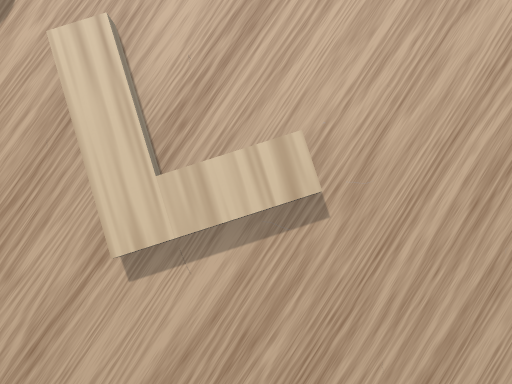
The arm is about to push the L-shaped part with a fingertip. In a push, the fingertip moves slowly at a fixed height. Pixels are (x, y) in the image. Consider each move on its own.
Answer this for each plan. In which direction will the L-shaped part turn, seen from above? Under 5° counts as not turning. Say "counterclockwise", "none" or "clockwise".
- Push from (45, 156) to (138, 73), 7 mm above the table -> clockwise
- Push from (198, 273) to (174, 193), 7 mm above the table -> none
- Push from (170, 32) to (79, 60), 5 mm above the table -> counterclockwise
